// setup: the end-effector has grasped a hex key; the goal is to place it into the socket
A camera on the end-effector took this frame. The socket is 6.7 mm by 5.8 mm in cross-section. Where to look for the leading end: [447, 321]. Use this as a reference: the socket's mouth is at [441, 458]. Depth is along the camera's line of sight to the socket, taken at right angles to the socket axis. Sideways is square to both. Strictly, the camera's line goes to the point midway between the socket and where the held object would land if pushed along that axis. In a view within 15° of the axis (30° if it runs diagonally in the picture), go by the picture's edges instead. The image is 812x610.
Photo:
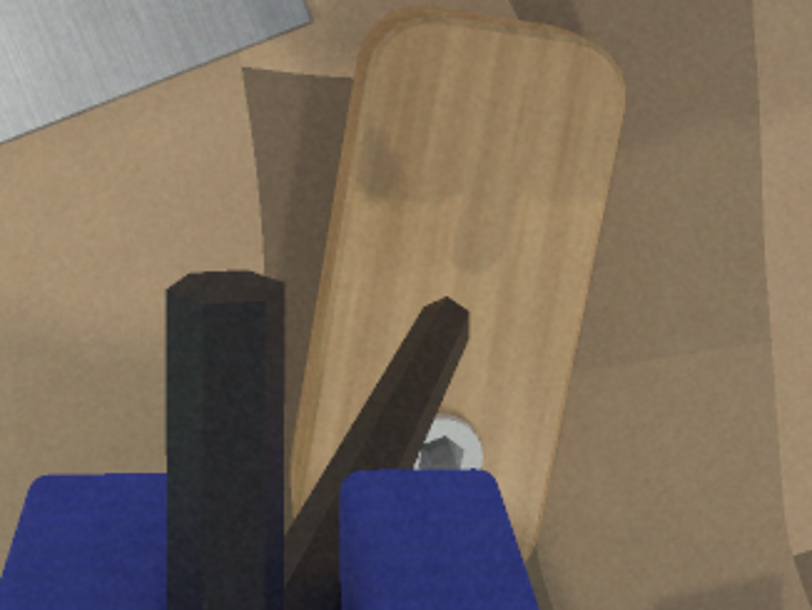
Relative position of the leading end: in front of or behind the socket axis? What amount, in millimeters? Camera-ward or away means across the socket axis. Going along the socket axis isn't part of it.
24.1 mm in front
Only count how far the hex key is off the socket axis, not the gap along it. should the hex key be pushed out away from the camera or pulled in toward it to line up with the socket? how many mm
pushed out away from the camera, 24.1 mm
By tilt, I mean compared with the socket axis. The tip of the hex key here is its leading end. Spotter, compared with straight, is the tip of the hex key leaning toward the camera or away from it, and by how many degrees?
Away from the camera, 12°
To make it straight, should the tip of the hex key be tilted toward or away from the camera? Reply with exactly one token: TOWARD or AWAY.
TOWARD
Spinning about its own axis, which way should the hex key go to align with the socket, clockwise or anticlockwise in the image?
It should go clockwise.
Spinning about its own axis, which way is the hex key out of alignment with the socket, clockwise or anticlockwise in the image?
It's out anticlockwise.
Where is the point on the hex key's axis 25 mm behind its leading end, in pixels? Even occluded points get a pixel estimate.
[405, 401]
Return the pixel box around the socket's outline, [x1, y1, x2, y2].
[418, 436, 463, 480]
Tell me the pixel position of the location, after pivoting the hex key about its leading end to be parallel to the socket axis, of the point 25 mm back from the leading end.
[496, 425]
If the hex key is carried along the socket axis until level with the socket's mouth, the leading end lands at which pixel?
[428, 281]
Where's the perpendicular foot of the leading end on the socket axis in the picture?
[460, 513]
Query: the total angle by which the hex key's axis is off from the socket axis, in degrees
21
